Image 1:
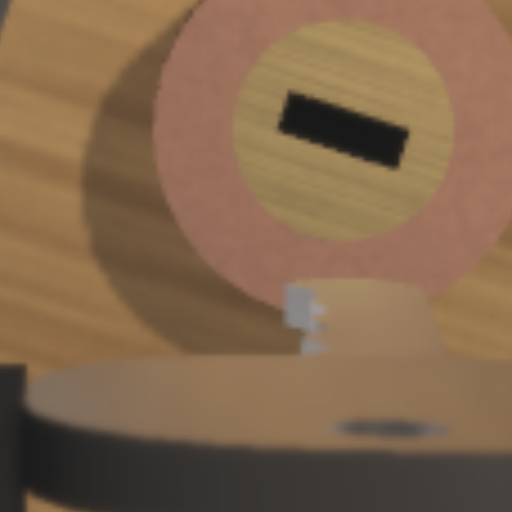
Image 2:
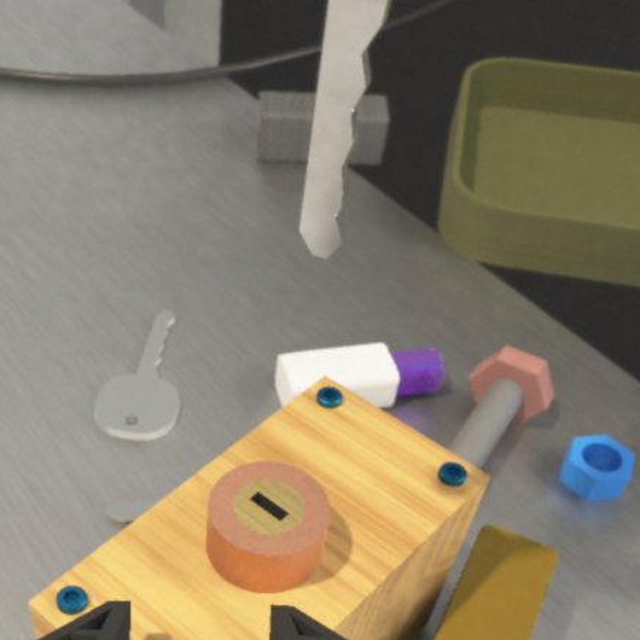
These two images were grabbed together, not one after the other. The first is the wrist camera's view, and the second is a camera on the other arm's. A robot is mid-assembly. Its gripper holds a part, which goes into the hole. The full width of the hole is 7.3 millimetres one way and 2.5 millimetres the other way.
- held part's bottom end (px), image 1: (344, 298)
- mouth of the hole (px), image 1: (343, 130)
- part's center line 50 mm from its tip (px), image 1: (386, 462)
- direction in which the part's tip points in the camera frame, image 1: [-0.01, -0.06, 1.00]
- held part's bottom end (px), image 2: (321, 253)
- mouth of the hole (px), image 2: (269, 506)
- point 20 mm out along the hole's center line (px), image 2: (280, 425)
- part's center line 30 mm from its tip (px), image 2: (359, 11)
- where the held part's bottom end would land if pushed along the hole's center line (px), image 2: (284, 492)
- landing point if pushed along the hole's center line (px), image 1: (320, 203)

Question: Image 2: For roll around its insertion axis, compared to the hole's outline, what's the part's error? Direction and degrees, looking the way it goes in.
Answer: Counterclockwise 16.9°

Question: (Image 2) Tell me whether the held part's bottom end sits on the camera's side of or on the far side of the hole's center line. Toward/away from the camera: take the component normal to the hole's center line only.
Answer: far side

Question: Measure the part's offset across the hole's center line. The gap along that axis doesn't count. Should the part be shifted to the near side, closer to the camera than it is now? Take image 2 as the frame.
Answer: Yes

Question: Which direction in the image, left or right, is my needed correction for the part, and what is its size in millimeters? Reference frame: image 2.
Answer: Left, 2.4 mm

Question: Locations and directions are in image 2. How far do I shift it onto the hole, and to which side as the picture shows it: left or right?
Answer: 2.4 mm to the left

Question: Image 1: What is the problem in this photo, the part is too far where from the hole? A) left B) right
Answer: A

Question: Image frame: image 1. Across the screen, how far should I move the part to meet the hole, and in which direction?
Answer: 1.3 mm to the right
